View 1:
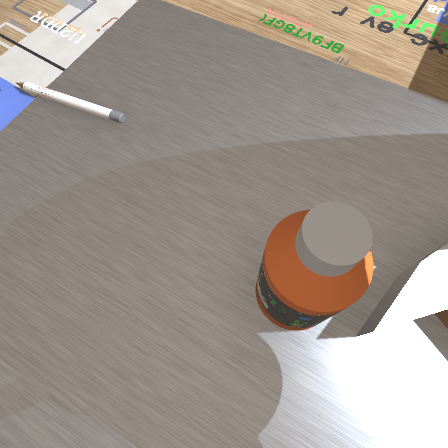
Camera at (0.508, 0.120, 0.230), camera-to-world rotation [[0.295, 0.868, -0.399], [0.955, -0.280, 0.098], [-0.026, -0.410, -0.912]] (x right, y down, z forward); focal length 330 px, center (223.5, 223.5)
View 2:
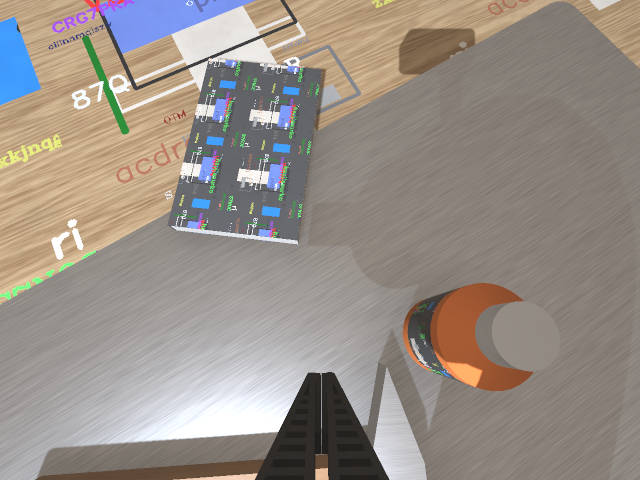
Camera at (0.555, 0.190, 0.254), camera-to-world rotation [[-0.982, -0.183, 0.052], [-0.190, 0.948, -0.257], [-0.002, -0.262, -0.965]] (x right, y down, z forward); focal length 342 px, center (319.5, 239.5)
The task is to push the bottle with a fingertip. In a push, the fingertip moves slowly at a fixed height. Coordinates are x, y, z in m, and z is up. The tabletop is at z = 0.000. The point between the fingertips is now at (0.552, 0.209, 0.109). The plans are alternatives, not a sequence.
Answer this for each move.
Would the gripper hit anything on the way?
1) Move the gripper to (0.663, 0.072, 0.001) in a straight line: Yes.
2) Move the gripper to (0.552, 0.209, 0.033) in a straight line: No.
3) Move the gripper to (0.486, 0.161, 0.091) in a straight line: Yes.
